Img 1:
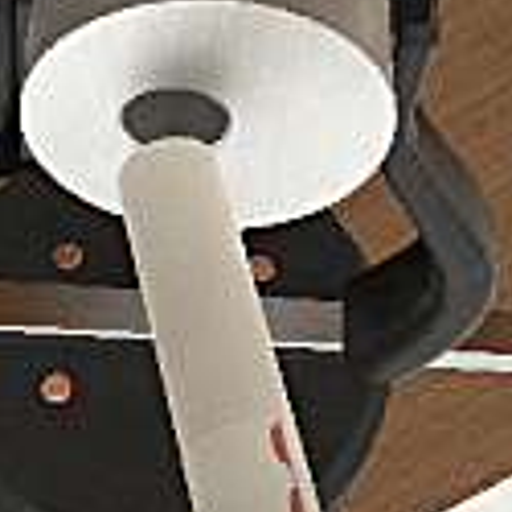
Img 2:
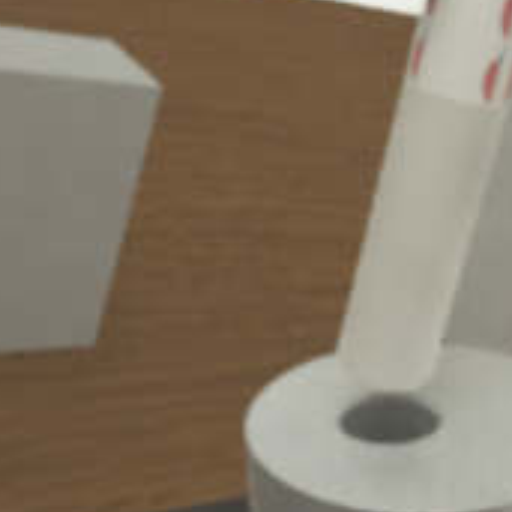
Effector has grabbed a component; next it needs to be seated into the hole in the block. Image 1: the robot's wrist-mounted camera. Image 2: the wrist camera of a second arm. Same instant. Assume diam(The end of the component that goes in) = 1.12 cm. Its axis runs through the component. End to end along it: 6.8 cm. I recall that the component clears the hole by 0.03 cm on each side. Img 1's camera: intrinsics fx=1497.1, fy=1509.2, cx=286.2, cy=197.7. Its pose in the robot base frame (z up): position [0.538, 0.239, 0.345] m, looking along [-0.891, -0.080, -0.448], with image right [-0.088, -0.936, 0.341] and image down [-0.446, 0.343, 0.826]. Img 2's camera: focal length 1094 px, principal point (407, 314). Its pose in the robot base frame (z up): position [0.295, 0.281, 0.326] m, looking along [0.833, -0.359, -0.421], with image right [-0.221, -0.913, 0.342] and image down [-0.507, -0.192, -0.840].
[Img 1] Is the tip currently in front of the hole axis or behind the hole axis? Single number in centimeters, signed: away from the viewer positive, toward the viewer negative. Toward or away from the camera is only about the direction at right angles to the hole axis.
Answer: -0.06

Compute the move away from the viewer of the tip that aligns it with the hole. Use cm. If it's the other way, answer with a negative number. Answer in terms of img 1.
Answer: +0.06

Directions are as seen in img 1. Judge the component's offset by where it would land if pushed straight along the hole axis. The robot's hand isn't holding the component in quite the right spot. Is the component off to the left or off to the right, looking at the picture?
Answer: It's off to the left.

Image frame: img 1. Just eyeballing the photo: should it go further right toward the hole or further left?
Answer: It should go further right.

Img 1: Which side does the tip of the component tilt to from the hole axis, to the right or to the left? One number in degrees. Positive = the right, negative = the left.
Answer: -14

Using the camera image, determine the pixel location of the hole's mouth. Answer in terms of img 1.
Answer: (174, 125)

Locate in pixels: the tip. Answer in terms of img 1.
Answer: (166, 166)

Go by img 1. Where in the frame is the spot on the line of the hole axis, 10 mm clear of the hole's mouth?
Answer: (171, 201)

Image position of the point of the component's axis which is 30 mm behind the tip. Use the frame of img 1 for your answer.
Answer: (232, 415)

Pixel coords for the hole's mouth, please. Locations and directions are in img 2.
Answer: (389, 417)

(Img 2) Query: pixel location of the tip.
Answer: (382, 369)

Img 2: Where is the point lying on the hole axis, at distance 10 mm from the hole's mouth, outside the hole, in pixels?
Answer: (388, 340)

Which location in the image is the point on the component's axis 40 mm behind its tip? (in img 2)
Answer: (473, 27)

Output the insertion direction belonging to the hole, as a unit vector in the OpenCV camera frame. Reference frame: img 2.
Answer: [0.00, 0.92, 0.39]

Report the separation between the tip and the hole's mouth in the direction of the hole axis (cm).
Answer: 0.59 cm

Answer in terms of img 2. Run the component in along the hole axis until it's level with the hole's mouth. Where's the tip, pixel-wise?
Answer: (382, 415)

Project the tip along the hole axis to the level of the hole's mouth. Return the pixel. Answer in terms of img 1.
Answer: (168, 122)
